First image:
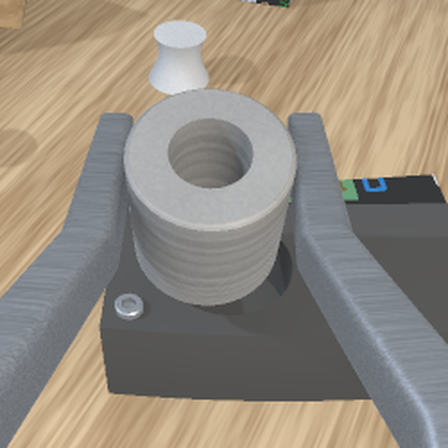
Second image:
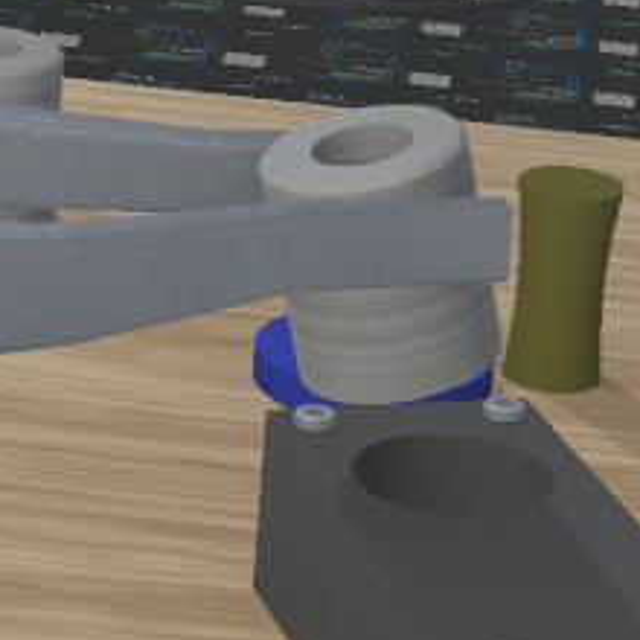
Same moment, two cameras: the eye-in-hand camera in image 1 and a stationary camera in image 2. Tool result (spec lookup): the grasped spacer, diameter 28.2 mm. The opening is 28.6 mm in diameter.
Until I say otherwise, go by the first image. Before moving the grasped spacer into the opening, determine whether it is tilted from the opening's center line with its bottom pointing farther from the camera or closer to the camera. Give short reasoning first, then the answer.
Bottom at [206, 240]
30 mm back along its center line: [210, 157]
If it were straight, that would be at [212, 123]
The difference has a component of 29.4 px closer to the camera
At about 3.82 px/mm, that's 29.4 / 3.82 = 7.7 mm
Its upper end leans asin(7.7 / 30) = 15° that way, so its bottom points farther from the camera
=> Farther
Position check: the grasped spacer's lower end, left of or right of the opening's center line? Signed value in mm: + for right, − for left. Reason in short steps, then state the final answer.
Bottom at [206, 240], opening at [227, 263]
Gap along the axis ≈ 15.9 mm
Pushed straight in, it lands at [203, 289]
Its miss has a component of 22.3 px left
Scale that way ≈ 4.67 px/mm
Offset = 22.3 / 4.67 = 4.8 mm
=> -4.8
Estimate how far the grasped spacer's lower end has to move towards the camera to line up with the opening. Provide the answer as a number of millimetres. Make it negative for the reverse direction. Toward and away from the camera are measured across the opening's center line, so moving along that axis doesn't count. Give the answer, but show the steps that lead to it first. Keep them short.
The first image: bottom at [206, 240], opening at [227, 263]
The second image: bottom at [401, 356], opening at [454, 474]
Let g be the gap along the axis, d the offset away from the first image's camera, and s the offset to the right in the first image
s ≈ -4.8 mm
In the first image it looks 4.3 mm out along the axis: 0.64 g + 0.76 d + 0.02 s = 4.3
In the second image it looks 15.4 mm out along the axis: 0.92 g + 0.13 d - 0.37 s = 15.4
Solving: g = 15.9 mm, d = -7.6 mm
=> -7.6
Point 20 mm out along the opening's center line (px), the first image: [233, 200]
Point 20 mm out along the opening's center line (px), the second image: [467, 339]
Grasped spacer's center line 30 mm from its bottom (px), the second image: [364, 155]
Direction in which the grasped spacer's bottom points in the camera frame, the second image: [0.14, 0.88, 0.45]
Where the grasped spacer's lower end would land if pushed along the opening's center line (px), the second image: [391, 463]
